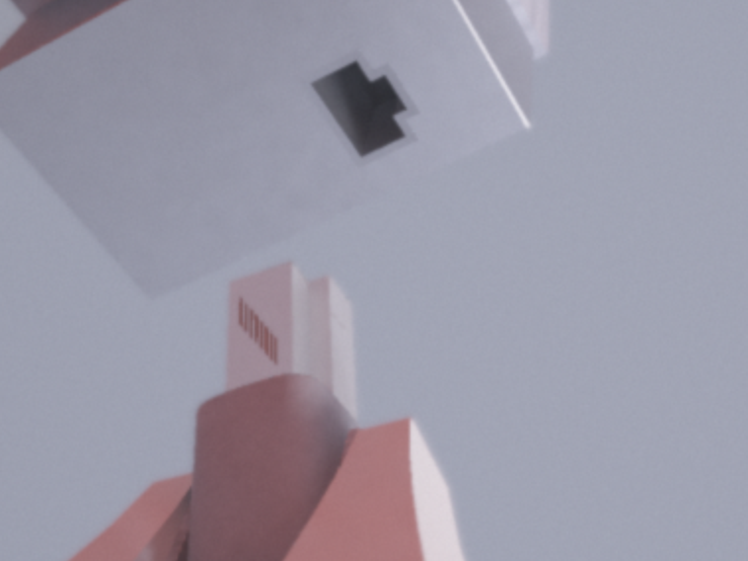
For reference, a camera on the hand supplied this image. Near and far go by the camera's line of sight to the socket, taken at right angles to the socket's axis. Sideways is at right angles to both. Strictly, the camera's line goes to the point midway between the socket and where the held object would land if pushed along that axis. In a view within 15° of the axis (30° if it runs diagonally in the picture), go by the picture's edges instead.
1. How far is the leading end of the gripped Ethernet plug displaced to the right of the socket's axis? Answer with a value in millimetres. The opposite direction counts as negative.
-1.1

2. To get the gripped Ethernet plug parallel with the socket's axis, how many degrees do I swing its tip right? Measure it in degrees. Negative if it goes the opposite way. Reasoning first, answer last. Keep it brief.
Tip at (289, 304)
20 mm back along its center line: (290, 475)
If it were straight, that would be at (246, 441)
The difference has a component of 52.8 px right
At about 11.77 px/mm, that's 52.8 / 11.77 = 4.5 mm
Its tail end leans asin(4.5 / 20) = 13° that way, so its tip points left
Answer: 13

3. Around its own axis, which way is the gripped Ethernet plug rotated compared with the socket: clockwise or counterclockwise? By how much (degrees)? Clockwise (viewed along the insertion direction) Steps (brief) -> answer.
Across its tip, its midline runs from (249, 317) to (330, 291)
Matched to the socket, that would run from (252, 321) to (326, 287)
So it's rolled about 8° clockwise
Answer: clockwise, 8°

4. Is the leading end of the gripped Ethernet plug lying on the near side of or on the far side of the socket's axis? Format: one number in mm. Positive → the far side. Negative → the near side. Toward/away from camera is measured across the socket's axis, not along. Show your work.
Tip at (289, 304), socket at (359, 110)
Gap along the axis ≈ 45.9 mm
Pushed straight in, it lands at (354, 97)
Its miss has a component of 10.4 px to the near side
Scale that way ≈ 6.84 px/mm
Offset = 10.4 / 6.84 = 1.5 mm
Answer: -1.5

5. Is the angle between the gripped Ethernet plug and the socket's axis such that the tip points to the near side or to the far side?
near side

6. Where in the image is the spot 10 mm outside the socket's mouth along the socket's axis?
(348, 146)
